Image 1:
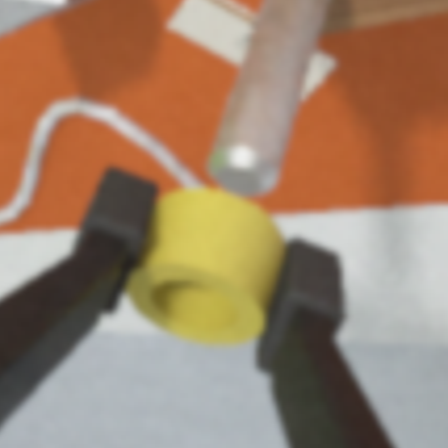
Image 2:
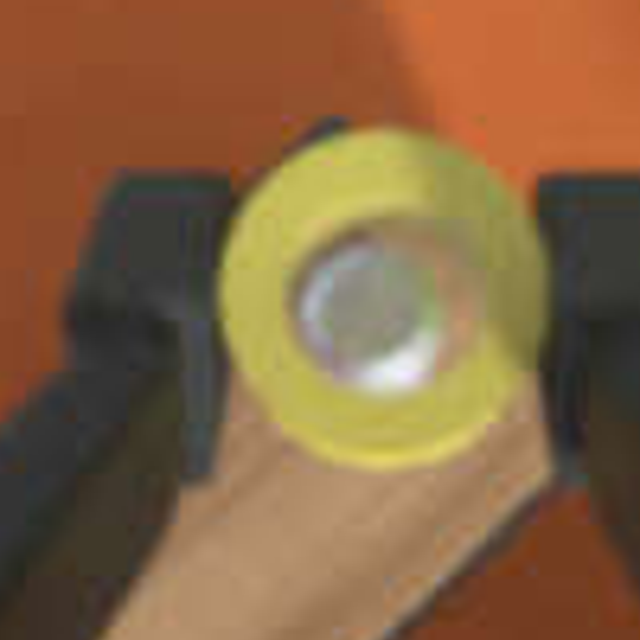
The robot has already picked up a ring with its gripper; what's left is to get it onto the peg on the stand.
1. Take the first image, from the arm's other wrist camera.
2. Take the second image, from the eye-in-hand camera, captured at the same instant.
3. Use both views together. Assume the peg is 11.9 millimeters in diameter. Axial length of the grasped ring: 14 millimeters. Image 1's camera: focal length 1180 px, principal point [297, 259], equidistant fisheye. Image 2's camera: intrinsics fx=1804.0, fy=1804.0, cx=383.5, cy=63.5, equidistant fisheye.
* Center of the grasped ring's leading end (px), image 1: [219, 231]
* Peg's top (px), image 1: [239, 181]
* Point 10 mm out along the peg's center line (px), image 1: [224, 227]
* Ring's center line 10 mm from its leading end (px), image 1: [201, 283]
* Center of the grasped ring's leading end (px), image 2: [382, 320]
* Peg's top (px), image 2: [372, 314]
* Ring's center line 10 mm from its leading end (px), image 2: [384, 300]
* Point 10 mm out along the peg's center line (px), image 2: [371, 301]
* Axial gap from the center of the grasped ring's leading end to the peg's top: 12.3 mm
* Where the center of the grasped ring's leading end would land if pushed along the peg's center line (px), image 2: [382, 335]
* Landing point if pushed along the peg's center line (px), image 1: [237, 173]
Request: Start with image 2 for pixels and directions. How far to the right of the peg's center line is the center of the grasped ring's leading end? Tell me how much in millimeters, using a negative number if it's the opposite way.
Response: 0.8
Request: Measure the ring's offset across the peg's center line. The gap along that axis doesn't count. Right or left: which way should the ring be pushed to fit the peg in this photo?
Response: It should be pushed to the left.
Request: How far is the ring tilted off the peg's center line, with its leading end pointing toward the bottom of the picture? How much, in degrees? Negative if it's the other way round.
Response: 2.1
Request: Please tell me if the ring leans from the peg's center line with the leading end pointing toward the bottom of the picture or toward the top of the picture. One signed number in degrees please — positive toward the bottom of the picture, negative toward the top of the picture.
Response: 2.1
